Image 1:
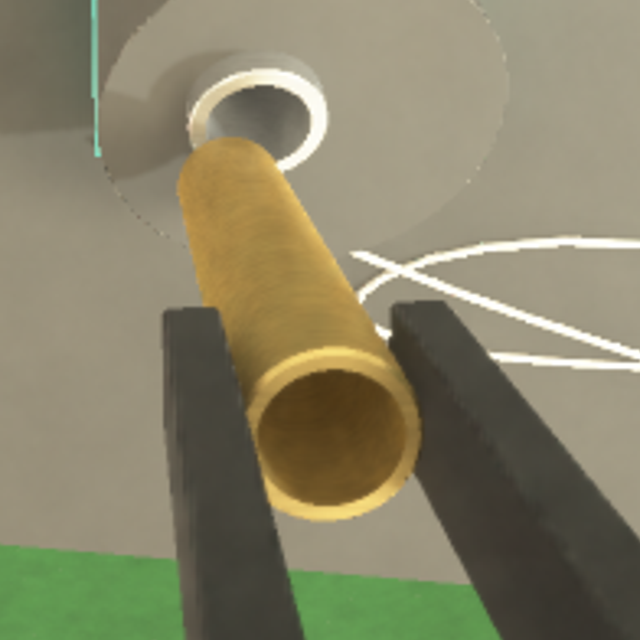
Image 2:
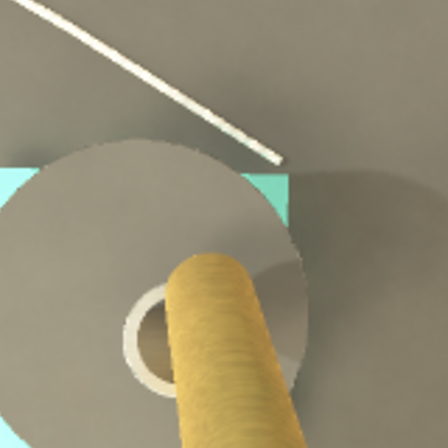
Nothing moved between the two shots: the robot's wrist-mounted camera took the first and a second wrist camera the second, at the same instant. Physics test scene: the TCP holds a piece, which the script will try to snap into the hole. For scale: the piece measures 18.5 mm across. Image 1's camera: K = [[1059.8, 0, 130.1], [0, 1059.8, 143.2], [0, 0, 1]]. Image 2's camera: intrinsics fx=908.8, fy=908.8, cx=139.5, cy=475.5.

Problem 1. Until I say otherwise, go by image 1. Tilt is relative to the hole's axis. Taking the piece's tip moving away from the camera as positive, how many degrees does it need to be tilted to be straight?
-27°
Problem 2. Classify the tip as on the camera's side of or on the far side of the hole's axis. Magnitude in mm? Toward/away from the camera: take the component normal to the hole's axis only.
Far side, 7.8 mm
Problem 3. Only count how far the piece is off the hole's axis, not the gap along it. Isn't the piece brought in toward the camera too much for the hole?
No
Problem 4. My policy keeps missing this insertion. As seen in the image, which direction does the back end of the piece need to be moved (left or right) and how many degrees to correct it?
Left, 5 degrees
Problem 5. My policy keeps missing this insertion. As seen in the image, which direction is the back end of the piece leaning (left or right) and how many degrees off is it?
Right, 5 degrees
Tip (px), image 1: x=229, y=186
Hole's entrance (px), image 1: x=258, y=127
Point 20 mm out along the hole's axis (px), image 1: x=273, y=205
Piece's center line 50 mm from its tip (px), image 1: x=270, y=287
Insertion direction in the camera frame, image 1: [-0.03, -0.66, 0.75]
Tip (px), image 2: x=208, y=295
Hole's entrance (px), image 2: x=181, y=339
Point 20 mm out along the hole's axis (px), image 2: x=188, y=336
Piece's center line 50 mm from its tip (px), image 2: x=236, y=418
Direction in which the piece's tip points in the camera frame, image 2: [-0.03, -0.56, 0.83]
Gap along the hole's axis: 5.8 mm
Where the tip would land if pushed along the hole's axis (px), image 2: x=206, y=297
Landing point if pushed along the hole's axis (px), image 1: x=226, y=165
